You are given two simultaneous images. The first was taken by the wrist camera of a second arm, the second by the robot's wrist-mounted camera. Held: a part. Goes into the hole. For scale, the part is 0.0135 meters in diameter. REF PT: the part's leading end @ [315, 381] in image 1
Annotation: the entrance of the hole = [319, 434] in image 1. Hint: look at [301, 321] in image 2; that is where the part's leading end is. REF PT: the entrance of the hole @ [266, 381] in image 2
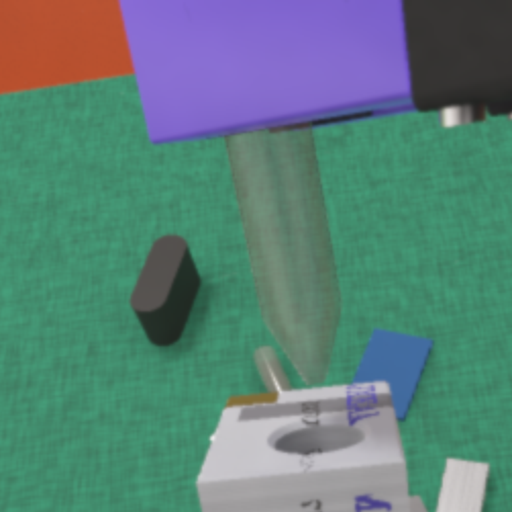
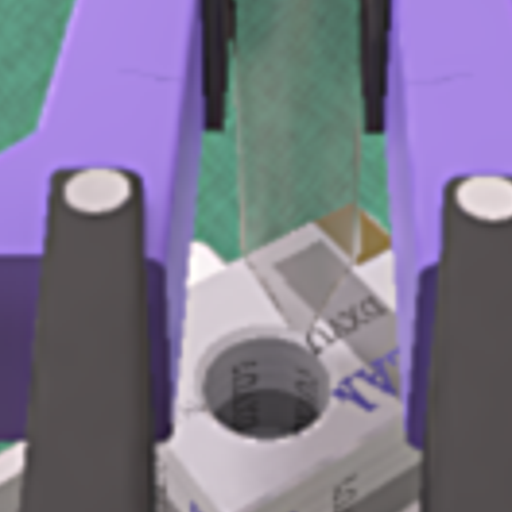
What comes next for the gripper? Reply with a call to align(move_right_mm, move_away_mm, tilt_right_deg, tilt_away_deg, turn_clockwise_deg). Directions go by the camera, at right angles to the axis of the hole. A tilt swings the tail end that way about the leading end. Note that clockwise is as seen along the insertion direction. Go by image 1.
align(-0.5, -4.7, 4, -1, 0)
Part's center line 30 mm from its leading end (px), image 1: [280, 198]
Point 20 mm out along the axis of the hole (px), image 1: [304, 317]
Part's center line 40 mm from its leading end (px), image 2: [297, 50]
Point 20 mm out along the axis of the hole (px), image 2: [267, 267]
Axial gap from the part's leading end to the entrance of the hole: 8 mm
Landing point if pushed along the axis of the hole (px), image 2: [300, 364]
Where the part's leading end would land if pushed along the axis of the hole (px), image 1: [321, 425]

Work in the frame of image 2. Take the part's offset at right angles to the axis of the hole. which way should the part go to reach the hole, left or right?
left

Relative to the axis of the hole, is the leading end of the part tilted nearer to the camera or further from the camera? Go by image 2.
Nearer

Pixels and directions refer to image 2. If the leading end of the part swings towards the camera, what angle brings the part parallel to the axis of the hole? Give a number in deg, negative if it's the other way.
-3.7
